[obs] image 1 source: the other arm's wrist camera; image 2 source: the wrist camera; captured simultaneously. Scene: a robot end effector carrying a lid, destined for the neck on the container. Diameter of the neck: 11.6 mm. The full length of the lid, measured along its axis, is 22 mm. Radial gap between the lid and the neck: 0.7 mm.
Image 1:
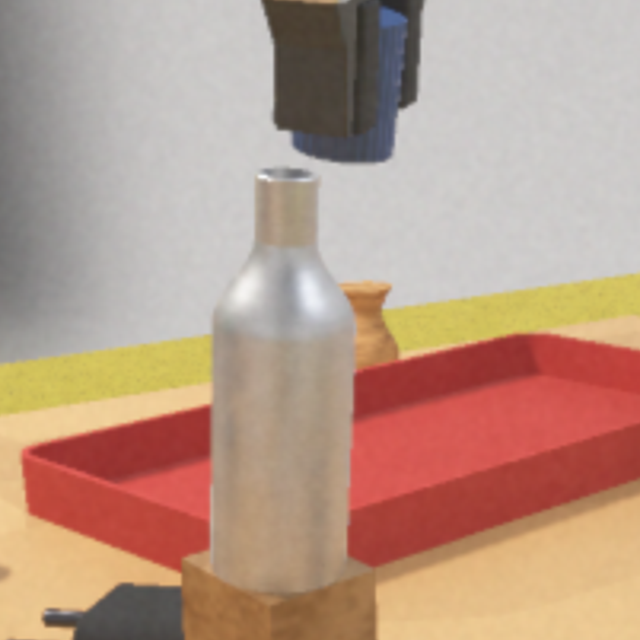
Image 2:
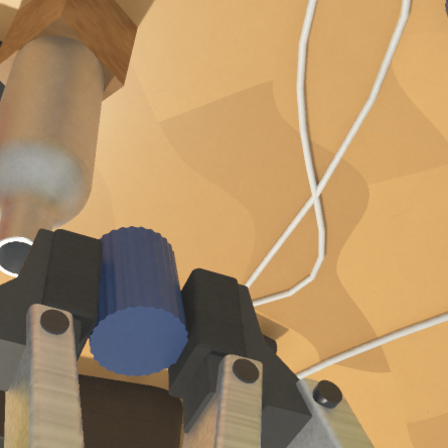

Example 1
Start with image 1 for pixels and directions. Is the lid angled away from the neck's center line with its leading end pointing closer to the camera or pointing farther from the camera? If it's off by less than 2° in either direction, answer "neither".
farther
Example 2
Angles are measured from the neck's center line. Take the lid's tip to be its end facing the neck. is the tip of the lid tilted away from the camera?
yes
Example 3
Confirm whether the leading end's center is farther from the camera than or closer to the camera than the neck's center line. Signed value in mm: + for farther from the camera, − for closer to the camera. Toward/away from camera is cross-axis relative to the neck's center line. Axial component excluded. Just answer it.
-24
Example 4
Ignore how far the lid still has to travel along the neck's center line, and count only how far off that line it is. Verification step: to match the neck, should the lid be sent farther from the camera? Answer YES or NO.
YES
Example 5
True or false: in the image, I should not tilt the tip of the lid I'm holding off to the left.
True
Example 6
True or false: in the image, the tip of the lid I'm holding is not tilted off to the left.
False
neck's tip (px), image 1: (287, 173)
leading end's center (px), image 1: (342, 148)
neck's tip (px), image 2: (18, 258)
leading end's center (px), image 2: (131, 261)
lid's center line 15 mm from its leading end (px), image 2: (136, 315)
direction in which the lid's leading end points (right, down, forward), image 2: [-0.08, -0.60, 0.80]
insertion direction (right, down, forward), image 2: [0.01, -0.63, 0.77]
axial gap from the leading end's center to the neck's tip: 10 mm
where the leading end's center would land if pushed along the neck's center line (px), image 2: (132, 229)
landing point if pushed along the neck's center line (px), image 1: (340, 206)
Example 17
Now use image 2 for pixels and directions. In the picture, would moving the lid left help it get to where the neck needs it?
Yes
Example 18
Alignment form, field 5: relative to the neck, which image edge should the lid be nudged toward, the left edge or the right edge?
Left edge
